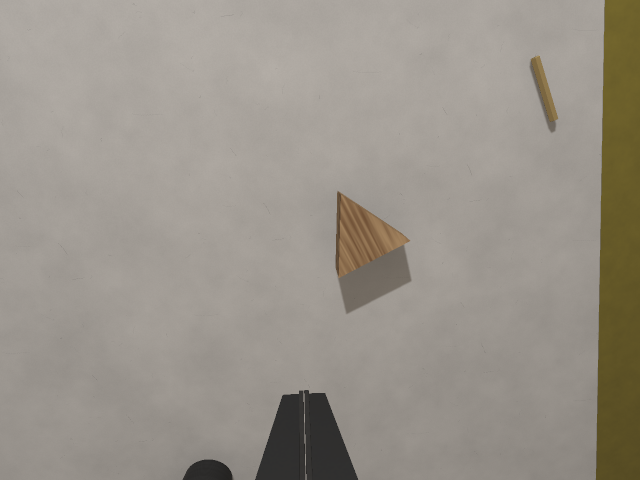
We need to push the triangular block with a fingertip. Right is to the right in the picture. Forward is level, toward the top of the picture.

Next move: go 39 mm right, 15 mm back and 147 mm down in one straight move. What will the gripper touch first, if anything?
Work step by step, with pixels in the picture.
Path of the gripper's tip: [304, 409] to [357, 274]
Height above the table: 202 mm to 55 mm
Nothing is in the way.
Answer: Nothing
